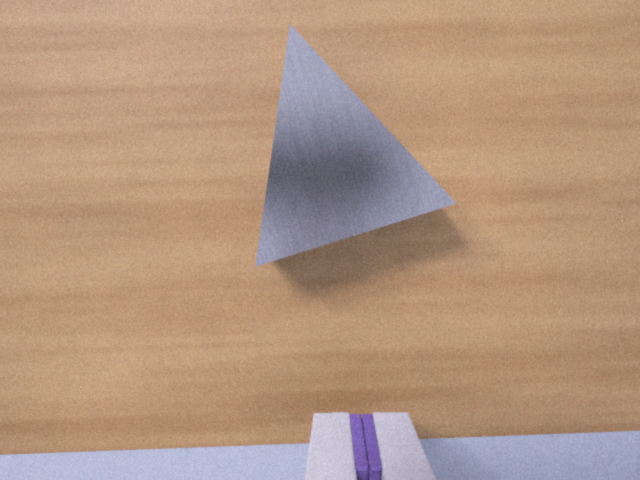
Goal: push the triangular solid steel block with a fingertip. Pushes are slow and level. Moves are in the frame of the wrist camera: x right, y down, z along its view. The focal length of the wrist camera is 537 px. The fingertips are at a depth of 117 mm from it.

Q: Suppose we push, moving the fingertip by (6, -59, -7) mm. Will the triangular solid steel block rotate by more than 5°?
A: Yes
